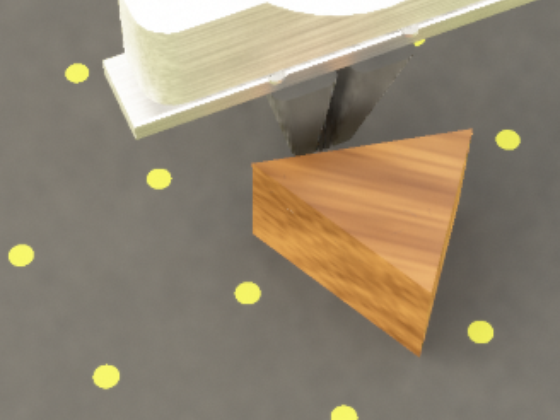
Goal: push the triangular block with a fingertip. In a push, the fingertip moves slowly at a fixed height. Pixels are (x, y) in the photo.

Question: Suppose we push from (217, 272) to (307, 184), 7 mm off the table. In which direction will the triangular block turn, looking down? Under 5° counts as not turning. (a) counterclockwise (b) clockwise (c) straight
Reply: b
